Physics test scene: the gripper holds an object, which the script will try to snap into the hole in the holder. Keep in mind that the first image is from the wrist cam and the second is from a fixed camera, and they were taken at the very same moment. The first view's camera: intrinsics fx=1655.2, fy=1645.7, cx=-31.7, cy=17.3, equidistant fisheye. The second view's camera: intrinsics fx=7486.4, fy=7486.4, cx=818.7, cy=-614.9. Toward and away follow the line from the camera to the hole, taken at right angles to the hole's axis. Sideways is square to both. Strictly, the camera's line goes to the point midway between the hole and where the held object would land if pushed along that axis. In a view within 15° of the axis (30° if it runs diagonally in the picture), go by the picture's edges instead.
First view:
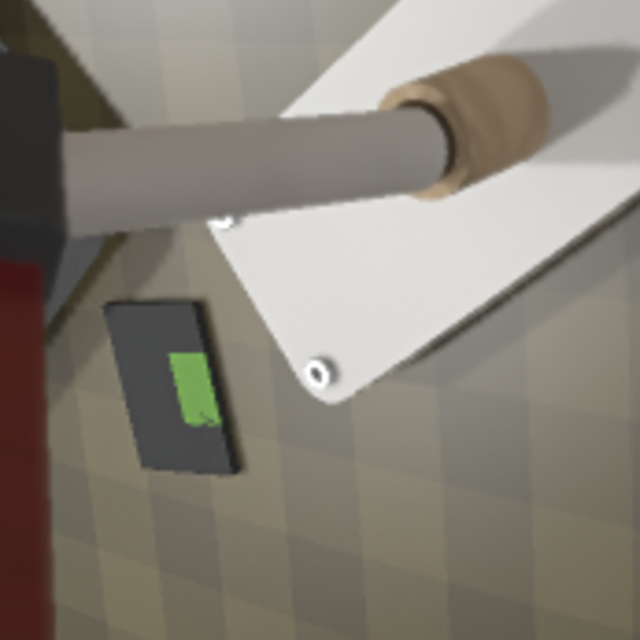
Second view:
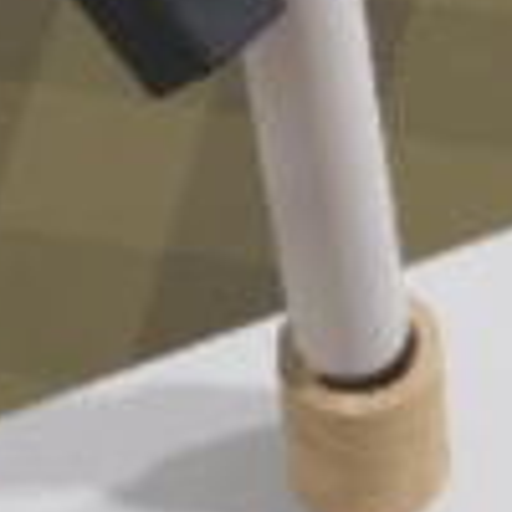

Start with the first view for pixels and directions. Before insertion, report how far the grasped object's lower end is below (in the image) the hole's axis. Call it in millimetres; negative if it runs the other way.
1
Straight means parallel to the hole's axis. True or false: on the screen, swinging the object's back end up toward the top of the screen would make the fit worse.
True
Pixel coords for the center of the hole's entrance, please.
(420, 142)
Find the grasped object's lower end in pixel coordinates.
(412, 150)
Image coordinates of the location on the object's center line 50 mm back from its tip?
(98, 182)
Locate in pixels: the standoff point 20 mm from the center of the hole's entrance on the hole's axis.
(315, 184)
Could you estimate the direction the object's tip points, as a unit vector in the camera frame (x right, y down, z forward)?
[0.81, -0.01, 0.59]
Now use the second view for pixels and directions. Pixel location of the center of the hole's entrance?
(358, 346)
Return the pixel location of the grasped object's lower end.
(350, 325)
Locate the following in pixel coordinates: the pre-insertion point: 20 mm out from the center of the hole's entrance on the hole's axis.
(346, 208)
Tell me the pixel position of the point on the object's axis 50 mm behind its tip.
(306, 55)
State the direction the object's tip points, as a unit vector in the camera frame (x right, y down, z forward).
[0.02, 0.56, 0.83]
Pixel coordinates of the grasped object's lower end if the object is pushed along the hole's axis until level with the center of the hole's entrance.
(351, 341)
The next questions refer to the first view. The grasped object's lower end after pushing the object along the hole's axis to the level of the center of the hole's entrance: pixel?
(425, 145)
